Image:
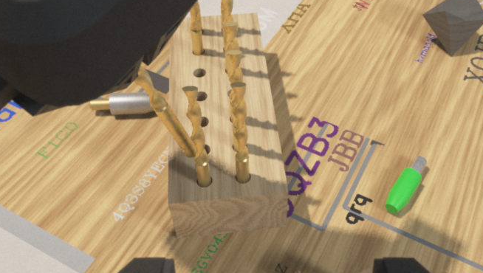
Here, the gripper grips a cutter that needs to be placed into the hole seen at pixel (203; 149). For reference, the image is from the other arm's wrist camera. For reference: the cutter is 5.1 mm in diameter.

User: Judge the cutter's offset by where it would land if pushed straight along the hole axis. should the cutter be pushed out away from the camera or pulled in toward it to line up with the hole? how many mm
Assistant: pushed out away from the camera, 7.9 mm
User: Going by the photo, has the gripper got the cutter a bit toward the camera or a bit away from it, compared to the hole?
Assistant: A bit toward the camera, 7.9 mm.
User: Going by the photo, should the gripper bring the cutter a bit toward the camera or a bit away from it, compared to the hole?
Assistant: A bit away from the camera, 7.9 mm.
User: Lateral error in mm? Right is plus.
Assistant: -4.5 mm
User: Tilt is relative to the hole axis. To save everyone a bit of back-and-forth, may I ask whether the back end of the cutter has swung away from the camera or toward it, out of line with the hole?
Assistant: Toward
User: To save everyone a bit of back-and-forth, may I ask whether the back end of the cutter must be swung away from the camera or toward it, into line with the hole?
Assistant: Away
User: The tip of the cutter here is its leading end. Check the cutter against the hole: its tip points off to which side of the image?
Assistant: Right
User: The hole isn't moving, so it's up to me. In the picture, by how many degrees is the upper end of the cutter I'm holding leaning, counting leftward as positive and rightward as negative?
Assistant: 14°
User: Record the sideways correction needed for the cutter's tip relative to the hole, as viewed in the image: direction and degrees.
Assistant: Left, 14°
